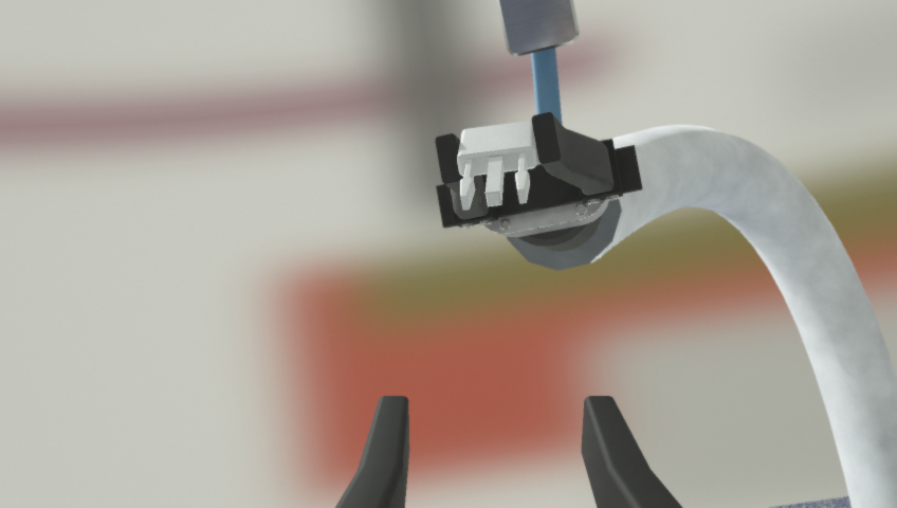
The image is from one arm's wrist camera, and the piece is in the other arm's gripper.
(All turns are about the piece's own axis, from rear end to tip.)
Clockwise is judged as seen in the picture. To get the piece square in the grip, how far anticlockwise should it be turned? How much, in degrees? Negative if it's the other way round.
5
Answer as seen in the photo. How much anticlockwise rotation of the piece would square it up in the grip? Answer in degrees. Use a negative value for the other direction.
5
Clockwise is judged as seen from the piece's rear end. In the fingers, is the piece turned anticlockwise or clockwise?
anticlockwise
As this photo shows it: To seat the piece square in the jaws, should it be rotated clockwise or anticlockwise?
anticlockwise
